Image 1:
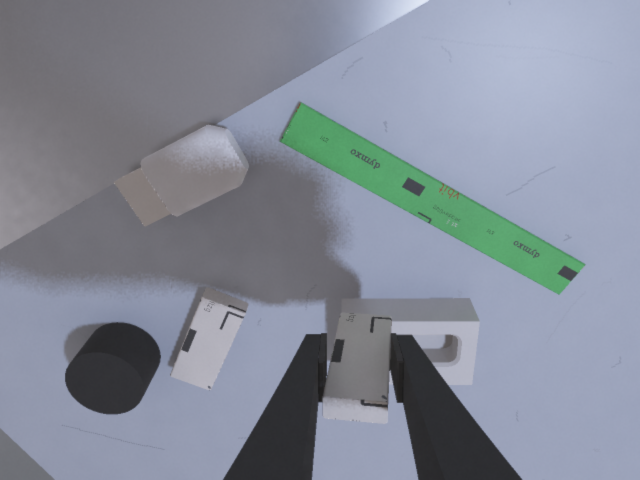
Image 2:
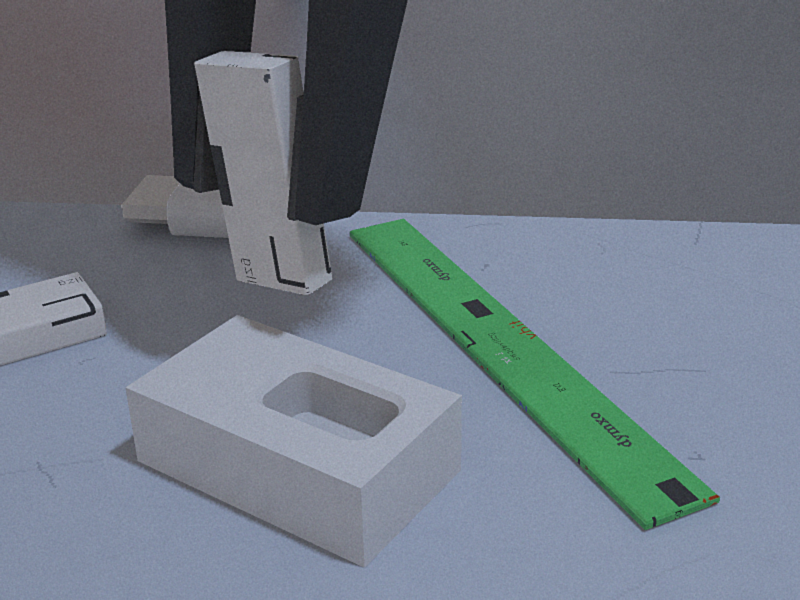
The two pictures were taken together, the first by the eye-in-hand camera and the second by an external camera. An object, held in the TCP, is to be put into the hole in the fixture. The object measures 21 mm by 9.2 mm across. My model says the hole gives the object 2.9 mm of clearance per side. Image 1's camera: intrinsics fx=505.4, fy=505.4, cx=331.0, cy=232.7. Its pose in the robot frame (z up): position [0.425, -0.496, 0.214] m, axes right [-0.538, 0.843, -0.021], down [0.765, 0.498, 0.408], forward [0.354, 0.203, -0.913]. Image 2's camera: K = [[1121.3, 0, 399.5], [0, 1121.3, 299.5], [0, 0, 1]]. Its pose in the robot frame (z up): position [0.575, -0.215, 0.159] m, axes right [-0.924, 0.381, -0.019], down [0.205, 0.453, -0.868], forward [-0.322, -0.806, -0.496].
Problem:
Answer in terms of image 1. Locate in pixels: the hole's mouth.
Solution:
(427, 350)
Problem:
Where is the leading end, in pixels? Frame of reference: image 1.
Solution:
(365, 323)
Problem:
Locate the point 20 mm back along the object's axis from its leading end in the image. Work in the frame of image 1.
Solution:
(361, 354)
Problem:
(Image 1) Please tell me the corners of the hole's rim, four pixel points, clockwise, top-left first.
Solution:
(397, 336), (459, 336), (456, 364), (396, 364)
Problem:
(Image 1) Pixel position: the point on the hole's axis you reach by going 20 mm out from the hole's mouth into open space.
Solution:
(435, 381)
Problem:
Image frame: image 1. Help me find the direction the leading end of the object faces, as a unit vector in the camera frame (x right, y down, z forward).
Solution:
[0.13, -0.41, 0.90]
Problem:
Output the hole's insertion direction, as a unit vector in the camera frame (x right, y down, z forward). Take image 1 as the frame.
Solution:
[0.02, -0.41, 0.91]
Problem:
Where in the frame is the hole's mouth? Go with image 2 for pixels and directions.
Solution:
(329, 399)
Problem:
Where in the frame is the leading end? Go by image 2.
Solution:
(284, 279)
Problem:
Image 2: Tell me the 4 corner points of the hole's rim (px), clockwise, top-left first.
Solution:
(253, 397), (300, 362), (406, 402), (362, 440)
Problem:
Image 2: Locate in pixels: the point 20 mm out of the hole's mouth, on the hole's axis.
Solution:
(324, 312)
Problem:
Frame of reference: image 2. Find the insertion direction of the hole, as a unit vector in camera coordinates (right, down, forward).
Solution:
[0.02, 0.87, 0.50]
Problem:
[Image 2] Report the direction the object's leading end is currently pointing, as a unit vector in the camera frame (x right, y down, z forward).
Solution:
[0.11, 0.89, 0.44]
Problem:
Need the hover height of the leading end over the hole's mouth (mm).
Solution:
9.4
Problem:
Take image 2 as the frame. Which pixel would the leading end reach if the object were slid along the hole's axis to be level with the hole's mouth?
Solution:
(287, 316)
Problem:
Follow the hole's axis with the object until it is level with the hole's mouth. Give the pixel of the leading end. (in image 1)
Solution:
(364, 310)
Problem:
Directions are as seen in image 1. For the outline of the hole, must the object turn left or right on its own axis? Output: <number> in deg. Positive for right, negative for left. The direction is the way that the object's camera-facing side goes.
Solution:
0
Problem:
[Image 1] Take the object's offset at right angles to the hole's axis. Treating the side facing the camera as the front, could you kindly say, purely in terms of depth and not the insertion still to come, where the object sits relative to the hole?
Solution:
In front of it
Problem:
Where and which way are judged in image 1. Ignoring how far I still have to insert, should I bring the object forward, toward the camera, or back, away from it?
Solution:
I should bring it back.
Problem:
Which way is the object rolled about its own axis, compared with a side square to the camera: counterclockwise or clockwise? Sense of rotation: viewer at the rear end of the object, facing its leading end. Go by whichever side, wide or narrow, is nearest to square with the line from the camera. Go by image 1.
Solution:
counterclockwise
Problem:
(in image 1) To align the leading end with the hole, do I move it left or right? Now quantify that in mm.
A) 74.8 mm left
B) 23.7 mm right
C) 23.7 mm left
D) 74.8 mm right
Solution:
B
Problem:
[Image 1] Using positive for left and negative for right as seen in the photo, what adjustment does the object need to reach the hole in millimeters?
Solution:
-23.7 mm
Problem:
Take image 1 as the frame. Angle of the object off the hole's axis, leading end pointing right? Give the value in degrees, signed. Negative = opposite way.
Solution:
6
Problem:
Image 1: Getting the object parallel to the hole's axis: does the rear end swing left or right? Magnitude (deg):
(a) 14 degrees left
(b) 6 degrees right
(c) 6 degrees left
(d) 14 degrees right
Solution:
b
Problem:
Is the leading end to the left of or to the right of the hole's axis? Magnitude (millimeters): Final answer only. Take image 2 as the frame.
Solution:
7.7 mm left
